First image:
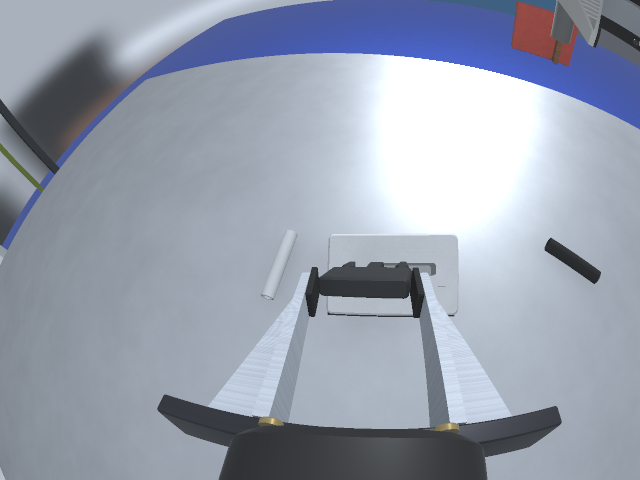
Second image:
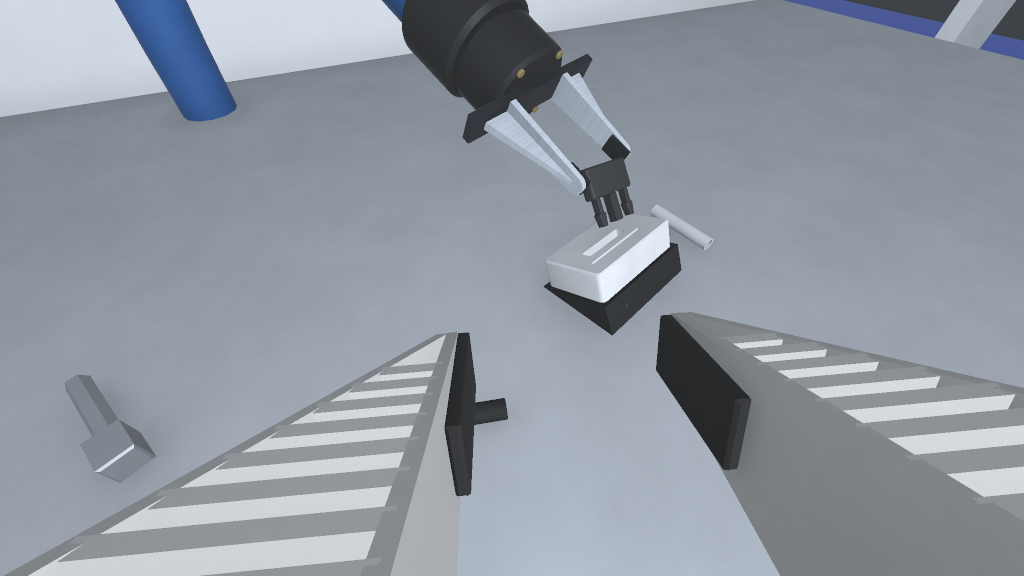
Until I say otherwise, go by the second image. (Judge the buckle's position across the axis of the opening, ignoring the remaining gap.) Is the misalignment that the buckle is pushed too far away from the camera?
Yes
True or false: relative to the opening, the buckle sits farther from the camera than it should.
True
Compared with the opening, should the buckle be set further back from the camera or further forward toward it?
Further forward
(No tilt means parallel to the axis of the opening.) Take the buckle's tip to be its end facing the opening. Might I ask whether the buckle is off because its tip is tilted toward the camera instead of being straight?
Yes
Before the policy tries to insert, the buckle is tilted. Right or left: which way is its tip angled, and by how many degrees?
Right, 8 degrees
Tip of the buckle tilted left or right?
Right
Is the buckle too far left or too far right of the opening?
right
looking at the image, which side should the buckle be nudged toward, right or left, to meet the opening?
left
